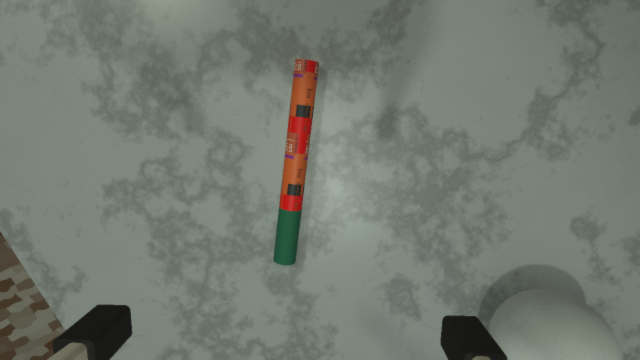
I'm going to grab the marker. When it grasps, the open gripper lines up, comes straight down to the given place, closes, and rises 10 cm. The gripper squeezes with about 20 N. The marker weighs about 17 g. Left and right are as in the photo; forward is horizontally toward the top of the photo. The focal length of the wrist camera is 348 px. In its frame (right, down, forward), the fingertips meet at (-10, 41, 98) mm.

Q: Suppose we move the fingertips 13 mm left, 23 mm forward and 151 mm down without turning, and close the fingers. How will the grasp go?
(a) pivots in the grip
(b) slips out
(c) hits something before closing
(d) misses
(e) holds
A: e

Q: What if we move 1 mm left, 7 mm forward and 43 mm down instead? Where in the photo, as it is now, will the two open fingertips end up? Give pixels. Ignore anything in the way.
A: (187, 244) and (405, 250)

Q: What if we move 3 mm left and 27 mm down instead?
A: (167, 276) and (408, 284)
